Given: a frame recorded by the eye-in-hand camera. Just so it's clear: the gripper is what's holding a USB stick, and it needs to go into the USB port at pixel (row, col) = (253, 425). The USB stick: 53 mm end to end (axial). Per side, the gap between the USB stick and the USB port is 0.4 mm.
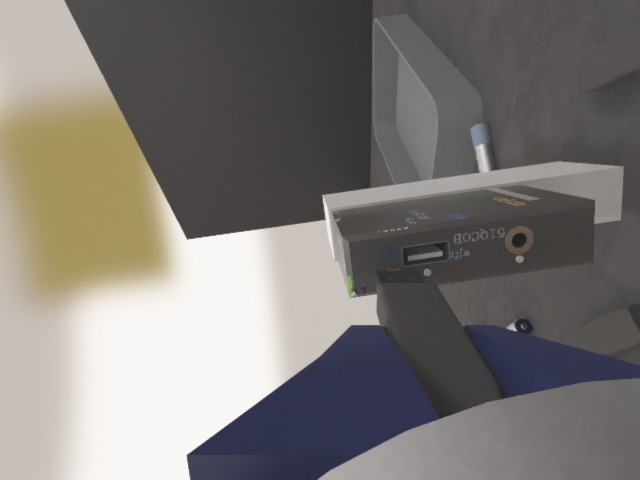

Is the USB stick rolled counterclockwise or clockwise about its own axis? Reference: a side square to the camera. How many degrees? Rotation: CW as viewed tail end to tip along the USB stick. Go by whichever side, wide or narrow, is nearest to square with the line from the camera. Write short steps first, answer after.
Across its tip, its midline runs from (374, 277) to (418, 277)
Square to the camera, that would run from (376, 285) to (417, 269)
So it's rolled about 25° clockwise
Final answer: 25° clockwise
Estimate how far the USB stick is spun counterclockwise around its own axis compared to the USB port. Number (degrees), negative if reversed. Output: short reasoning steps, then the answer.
Across its tip, its midline runs from (374, 277) to (418, 277)
Matched to the USB port, that would run from (375, 280) to (418, 274)
So it's rolled about 8° clockwise
Final answer: -8
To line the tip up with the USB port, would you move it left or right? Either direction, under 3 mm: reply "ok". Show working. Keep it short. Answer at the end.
Tip at (396, 277), USB port at (425, 253)
Gap along the axis ≈ 1.8 mm
Pushed straight in, it lands at (395, 275)
Its miss has a component of 29.3 px left
Scale that way ≈ 3.58 px/mm
Offset = 29.3 / 3.58 = 8.2 mm
Final answer: right
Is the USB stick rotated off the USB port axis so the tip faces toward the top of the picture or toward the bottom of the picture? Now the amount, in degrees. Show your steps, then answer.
Tip at (396, 277)
30 mm back along its center line: (424, 340)
If it were straight, that would be at (432, 327)
The difference has a component of 13.4 px toward the bottom of the picture
At about 4.55 px/mm, that's 13.4 / 4.55 = 2.9 mm
Its tail end leans asin(2.9 / 30) = 6° that way, so its tip points toward the top of the picture
Final answer: 6° up
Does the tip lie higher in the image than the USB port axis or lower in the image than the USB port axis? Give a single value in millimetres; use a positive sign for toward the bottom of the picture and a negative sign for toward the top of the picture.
6.1
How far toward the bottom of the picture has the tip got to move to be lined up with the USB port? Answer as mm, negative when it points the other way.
-6.1
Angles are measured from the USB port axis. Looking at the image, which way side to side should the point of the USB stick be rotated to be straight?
Left
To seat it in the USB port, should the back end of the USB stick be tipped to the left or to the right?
right
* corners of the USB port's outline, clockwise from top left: (402, 247), (448, 241), (449, 259), (403, 266)
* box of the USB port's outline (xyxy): [402, 241, 449, 266]
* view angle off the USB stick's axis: 27°
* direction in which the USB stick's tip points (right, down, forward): [0.00, -0.34, 0.94]
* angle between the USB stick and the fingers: 0°
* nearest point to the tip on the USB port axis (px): (427, 255)
